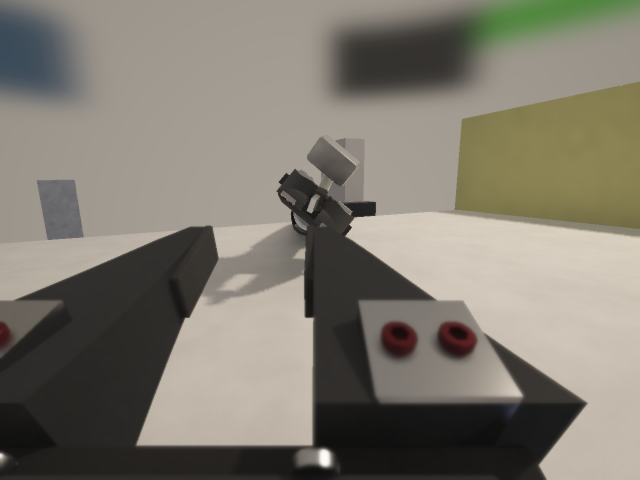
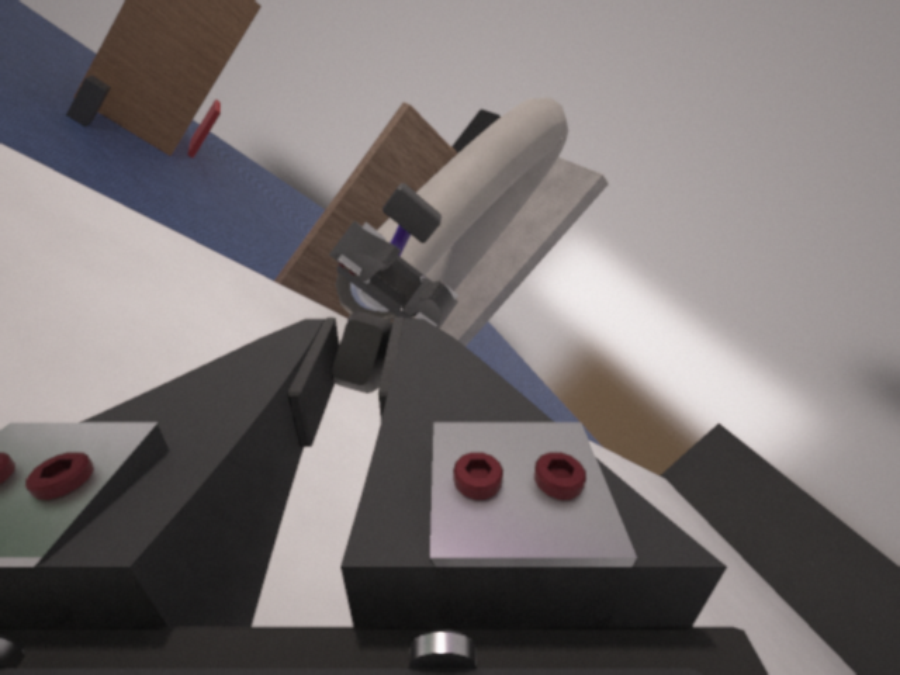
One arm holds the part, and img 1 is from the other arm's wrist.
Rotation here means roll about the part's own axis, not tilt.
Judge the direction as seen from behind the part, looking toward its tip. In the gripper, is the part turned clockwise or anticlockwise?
clockwise

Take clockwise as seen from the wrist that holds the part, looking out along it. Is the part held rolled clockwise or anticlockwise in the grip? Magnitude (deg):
16 deg clockwise

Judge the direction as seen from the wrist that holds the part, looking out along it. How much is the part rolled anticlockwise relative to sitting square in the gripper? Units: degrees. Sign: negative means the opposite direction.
-16
